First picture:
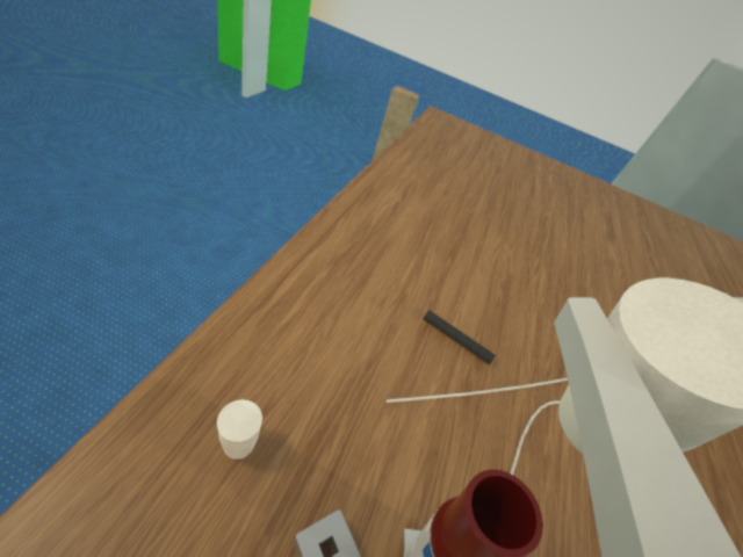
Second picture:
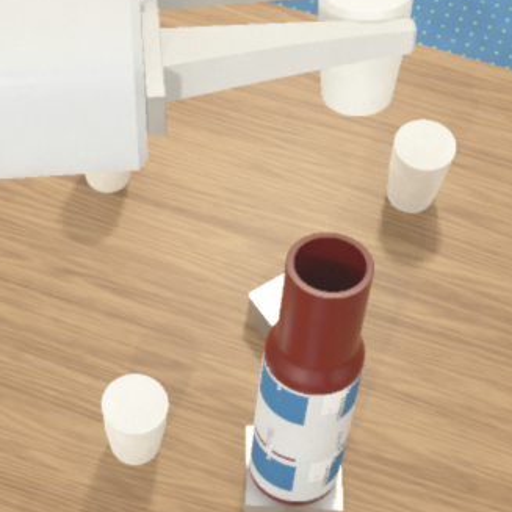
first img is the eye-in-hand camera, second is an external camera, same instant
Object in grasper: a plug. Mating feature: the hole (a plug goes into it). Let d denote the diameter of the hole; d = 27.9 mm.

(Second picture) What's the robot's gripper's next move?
Swing the plug's rear end 3.8° right and 4.3° towards the camera, pivoting on its tip. Move the plug 1.3 mm right and 1.4 mm towards the camera. Then slide it straight in.
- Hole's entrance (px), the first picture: (503, 510)
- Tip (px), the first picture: (603, 424)
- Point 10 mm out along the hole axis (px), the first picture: (511, 503)
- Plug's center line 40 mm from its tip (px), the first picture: (696, 341)
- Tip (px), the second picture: (356, 94)
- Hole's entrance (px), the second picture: (330, 264)
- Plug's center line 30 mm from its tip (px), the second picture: (363, 18)
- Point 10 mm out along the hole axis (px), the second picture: (333, 247)
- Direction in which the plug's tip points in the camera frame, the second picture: [0.07, 0.66, 0.75]
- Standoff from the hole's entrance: 85.4 mm
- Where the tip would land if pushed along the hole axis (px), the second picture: (327, 261)
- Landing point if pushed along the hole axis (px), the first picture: (500, 512)

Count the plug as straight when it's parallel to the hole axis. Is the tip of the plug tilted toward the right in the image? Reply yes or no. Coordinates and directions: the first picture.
yes

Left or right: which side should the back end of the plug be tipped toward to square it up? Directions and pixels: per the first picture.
Right
